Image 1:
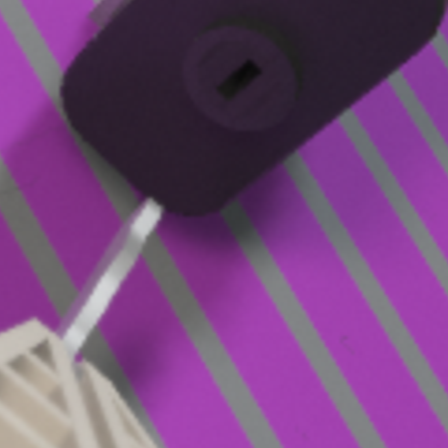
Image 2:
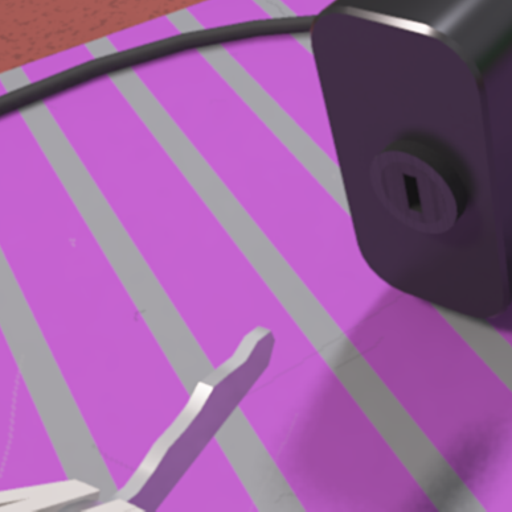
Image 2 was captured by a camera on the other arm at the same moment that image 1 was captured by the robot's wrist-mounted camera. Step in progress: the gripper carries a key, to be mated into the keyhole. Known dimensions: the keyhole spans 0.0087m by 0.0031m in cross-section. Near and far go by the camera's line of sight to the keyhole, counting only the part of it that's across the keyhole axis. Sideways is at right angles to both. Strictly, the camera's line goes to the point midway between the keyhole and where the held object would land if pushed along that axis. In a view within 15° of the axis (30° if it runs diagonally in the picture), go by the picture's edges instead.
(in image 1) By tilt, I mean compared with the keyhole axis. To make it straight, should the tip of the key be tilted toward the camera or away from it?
The tip should be tilted 5° away from the camera.
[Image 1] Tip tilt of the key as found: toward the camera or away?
As found, the tip is tilted 5° toward the camera.
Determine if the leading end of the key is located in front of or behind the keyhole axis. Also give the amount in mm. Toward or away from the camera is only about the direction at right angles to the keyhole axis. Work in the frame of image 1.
in front, 1.8 mm
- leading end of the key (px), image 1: [151, 207]
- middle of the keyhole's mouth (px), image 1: [238, 80]
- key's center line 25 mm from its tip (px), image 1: [78, 324]
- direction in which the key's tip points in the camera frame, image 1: [0.43, -0.65, 0.63]
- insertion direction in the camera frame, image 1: [0.42, -0.59, 0.69]
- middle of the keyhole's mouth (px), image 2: [412, 193]
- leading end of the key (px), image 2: [266, 333]
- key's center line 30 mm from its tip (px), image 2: [137, 495]
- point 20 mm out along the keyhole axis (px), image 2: [347, 262]
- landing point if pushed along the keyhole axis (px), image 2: [407, 185]
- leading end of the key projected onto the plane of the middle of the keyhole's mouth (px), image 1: [242, 70]
